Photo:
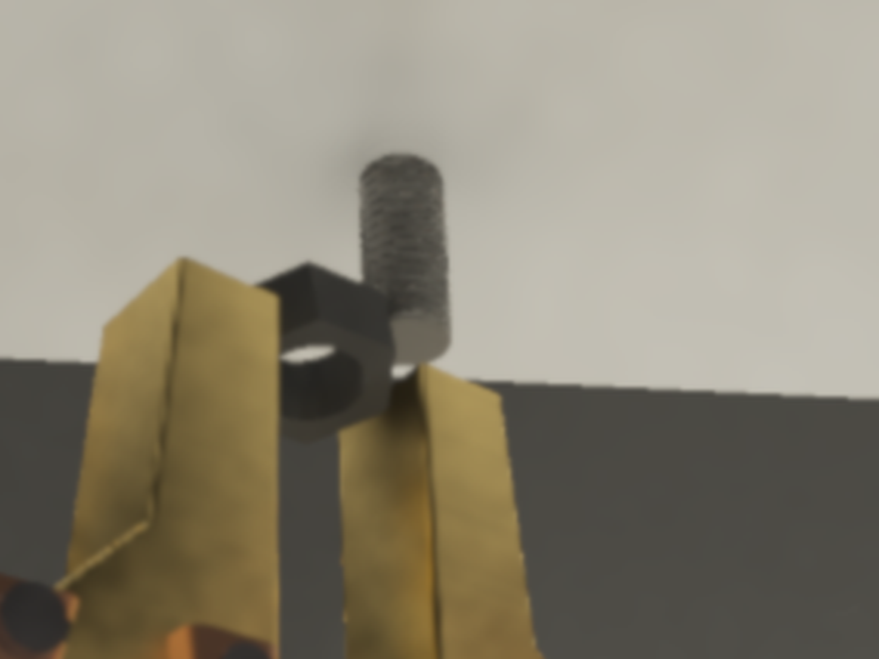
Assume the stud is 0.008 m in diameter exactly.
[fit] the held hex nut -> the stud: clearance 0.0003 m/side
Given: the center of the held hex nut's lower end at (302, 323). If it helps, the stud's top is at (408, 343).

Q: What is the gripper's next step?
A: Swing the held hex nut's tail end 7 deg left and 8 deg farther from the camera, pivoting on its leading end. Move the held hex nut 8.9 mm right and 6.5 mm farther from the camera. Then push it straight on.
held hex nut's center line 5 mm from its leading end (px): (310, 368)
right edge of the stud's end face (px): (452, 342)
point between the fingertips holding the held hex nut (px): (310, 364)
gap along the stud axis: 2.4 mm
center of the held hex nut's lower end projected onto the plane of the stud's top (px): (301, 300)
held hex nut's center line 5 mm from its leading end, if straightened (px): (302, 374)
